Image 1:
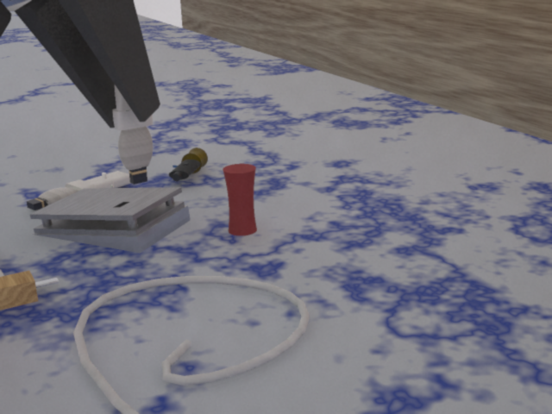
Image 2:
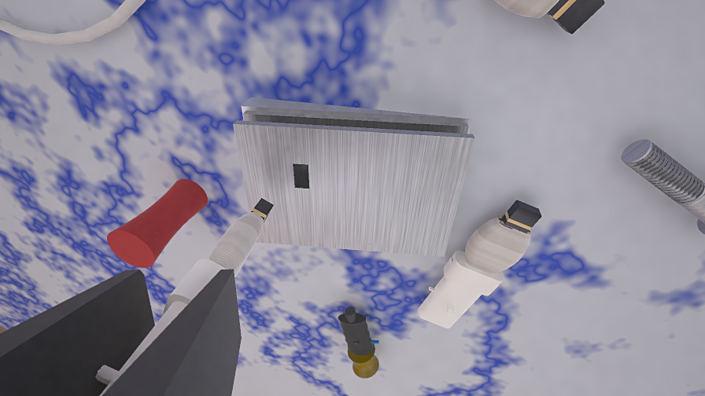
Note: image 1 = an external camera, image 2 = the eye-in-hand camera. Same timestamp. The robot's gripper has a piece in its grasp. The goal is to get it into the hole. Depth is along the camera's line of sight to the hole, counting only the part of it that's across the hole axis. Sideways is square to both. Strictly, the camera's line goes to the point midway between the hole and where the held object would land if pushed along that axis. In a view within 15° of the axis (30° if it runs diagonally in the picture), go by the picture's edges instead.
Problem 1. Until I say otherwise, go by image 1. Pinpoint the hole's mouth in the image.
(121, 204)
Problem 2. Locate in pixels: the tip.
(138, 182)
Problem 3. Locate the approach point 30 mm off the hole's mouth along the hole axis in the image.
(109, 150)
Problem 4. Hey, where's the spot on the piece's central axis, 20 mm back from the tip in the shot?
(135, 145)
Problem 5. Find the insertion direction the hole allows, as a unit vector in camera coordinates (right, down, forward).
[0.15, 0.95, 0.29]
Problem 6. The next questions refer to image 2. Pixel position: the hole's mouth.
(301, 176)
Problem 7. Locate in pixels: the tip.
(263, 209)
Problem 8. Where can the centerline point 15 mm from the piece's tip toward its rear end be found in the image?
(239, 242)
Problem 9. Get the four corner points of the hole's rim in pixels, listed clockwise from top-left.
(293, 164), (307, 165), (308, 188), (295, 187)
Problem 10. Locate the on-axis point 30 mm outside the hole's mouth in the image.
(275, 240)
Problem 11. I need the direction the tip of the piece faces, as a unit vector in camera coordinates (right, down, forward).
[0.21, -0.56, 0.80]
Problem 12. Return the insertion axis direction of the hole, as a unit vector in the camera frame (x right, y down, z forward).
[0.08, -0.57, 0.82]
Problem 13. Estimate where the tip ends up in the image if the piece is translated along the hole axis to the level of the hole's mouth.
(273, 190)
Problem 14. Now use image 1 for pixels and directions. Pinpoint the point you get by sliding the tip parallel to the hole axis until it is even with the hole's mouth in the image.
(142, 201)
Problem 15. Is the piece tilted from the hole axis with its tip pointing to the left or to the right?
Left
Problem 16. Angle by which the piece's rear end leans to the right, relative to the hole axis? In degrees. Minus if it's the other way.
6
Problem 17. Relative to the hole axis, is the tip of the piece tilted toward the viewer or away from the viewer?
Away
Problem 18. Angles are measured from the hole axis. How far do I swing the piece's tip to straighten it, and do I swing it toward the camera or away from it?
4°, toward the camera
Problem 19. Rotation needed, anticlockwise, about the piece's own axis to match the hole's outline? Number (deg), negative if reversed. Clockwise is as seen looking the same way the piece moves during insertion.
29
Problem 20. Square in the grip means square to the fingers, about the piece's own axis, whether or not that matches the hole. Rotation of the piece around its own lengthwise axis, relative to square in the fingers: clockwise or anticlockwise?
Clockwise
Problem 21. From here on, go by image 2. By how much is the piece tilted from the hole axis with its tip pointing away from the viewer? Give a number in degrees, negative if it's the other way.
-4
